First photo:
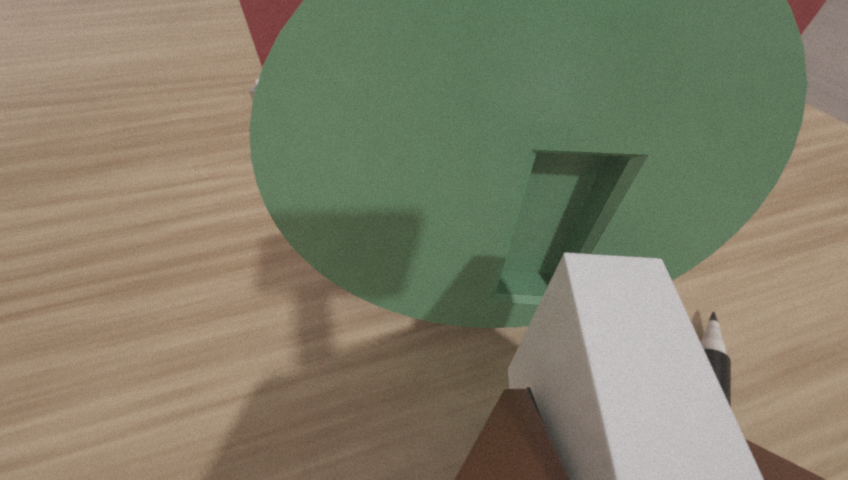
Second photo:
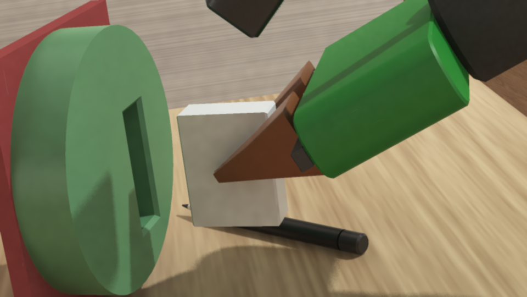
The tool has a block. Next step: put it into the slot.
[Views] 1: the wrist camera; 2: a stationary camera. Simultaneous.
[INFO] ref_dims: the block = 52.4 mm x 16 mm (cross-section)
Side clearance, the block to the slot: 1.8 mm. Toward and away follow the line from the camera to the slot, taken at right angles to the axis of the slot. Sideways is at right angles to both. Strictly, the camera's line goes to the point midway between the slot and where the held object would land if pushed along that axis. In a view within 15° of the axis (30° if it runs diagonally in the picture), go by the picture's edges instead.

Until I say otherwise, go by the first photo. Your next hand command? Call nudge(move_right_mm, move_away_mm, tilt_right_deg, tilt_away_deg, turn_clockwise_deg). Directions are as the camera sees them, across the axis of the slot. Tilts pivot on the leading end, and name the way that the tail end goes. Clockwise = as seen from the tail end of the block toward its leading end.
nudge(0.2, -0.2, 0, 0, 0)
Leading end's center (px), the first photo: [564, 324]
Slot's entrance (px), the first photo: [549, 246]
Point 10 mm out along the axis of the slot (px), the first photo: [555, 276]
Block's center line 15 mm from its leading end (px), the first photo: [578, 393]
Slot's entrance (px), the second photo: [142, 166]
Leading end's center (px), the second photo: [189, 165]
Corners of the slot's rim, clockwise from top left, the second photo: [124, 114], [140, 101], [158, 214], [144, 231]
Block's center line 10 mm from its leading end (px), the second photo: [210, 165]
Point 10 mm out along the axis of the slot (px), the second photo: [162, 165]
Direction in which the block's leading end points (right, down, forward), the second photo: [-0.96, 0.03, 0.28]
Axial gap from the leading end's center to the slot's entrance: 22.9 mm
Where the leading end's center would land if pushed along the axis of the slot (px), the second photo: [142, 166]
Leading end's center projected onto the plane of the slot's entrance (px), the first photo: [548, 246]
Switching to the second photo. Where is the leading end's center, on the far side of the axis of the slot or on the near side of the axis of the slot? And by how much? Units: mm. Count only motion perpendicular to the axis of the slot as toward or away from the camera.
0.0 mm
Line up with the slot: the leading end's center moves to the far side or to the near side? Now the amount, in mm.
0.0 mm
